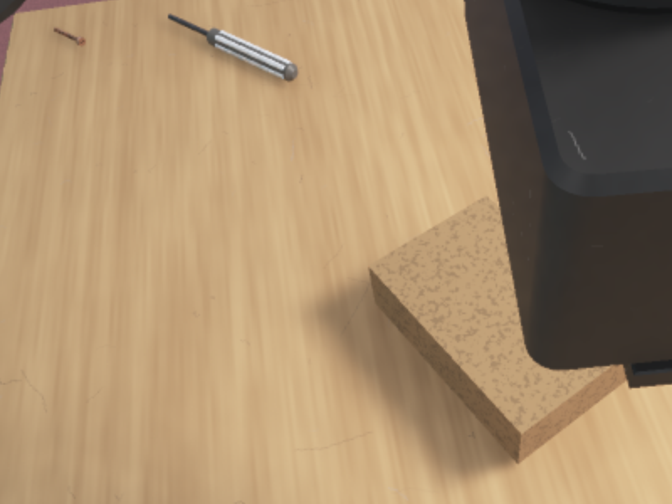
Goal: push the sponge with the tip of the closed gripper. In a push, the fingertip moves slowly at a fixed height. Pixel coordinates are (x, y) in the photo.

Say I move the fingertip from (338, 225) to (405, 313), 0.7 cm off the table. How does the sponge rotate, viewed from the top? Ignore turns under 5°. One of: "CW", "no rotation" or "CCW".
CCW
